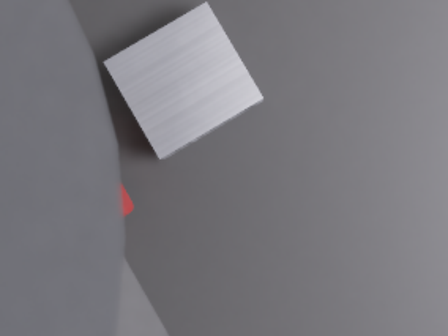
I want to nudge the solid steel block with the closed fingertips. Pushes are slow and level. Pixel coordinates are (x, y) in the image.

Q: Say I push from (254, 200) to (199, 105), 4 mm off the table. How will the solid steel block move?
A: It slides along with almost no turn.
